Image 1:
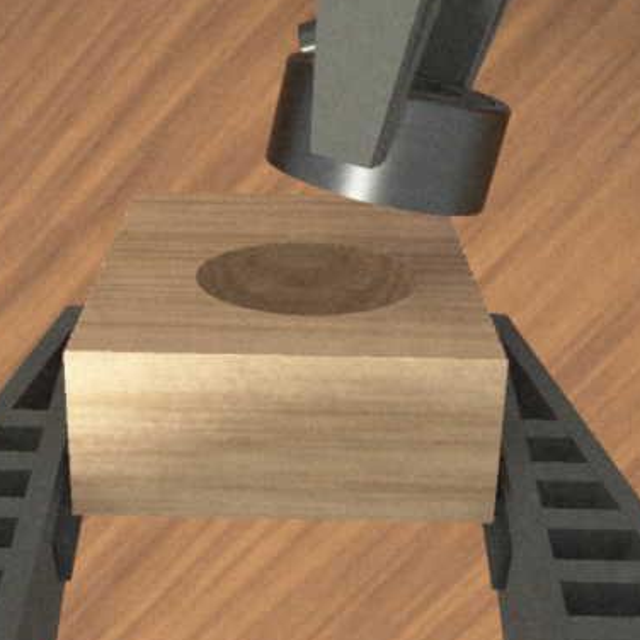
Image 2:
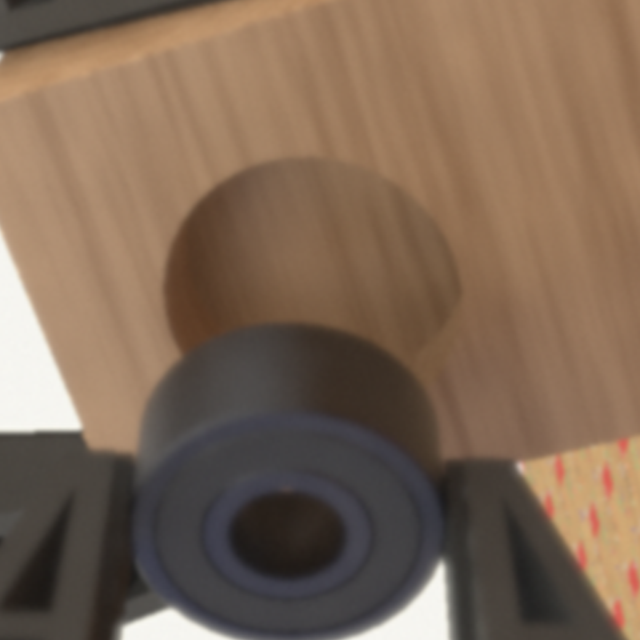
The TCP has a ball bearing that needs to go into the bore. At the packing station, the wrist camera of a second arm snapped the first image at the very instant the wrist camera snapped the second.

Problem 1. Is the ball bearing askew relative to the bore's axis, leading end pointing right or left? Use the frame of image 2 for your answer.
left
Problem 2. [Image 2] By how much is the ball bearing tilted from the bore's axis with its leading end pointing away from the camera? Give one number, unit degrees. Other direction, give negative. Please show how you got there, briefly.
Leading end at (289, 446)
10 mm back along its center line: (287, 538)
If it were straight, that would be at (269, 516)
The difference has a component of 18.0 px away from the camera
At about 12.75 px/mm, that's 18.0 / 12.75 = 1.4 mm
Its back end leans asin(1.4 / 10) = 8° that way, so its leading end points towards the camera
Answer: -8
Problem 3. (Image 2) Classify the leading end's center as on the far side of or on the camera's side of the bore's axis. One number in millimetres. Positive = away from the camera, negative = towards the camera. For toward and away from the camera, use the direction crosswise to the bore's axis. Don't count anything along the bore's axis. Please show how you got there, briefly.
Image 2: leading end at (289, 446), bore at (311, 300)
Image 1: leading end at (374, 181), bore at (306, 276)
Let g be the gap along the axis, d the offset away from image 2's camera, and s the offset to the right in image 2
s ≈ 1.4 mm
In image 2 it looks 10.3 mm out along the axis: 0.42 g + 0.91 d - 0.01 s = 10.3
In image 1 it looks 9.3 mm out along the axis: 0.95 g - 0.17 d + 0.28 s = 9.3
Solving: g = 10.5 mm, d = 6.5 mm
Answer: 6.5
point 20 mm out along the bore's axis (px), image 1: (311, 76)
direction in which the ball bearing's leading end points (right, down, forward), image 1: [-0.22, 0.92, 0.33]
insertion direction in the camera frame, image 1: [-0.02, 0.92, 0.39]
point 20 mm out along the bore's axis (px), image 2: (273, 424)
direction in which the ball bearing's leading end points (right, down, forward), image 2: [0.03, -0.64, 0.77]
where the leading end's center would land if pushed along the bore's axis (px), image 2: (307, 381)
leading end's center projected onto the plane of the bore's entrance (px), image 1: (369, 285)
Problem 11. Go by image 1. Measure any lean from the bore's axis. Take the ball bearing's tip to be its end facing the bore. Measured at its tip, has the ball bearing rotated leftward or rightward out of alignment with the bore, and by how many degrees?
Leftward, 12°
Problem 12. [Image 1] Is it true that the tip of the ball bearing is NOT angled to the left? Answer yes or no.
no
